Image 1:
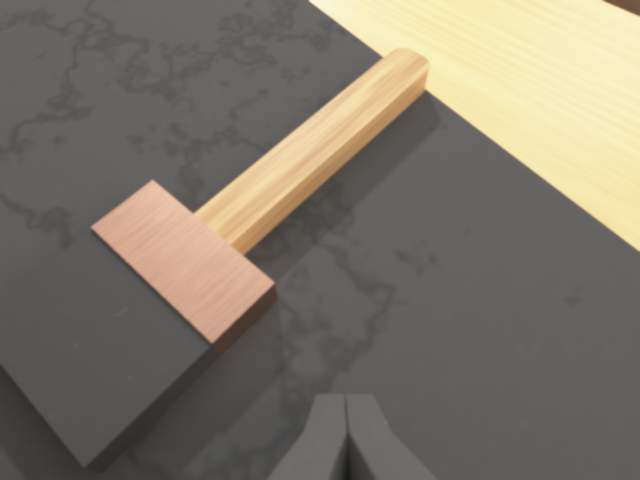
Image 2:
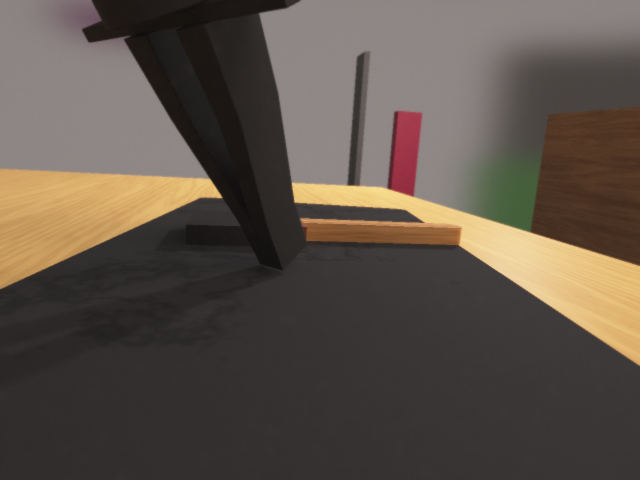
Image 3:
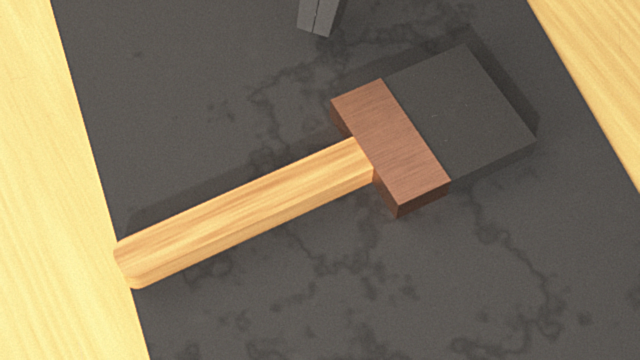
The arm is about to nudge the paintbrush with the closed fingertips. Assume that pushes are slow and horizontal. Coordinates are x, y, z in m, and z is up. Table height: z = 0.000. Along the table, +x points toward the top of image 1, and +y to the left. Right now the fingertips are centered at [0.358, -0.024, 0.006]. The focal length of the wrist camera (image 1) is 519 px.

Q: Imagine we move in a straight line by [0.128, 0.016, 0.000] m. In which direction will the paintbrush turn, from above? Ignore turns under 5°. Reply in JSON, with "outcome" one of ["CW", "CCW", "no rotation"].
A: {"outcome": "CCW"}

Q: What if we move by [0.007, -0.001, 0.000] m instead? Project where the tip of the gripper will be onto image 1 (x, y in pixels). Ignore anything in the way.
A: [347, 406]

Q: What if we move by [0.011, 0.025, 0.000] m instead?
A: [258, 391]

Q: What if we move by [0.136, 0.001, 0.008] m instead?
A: [333, 70]
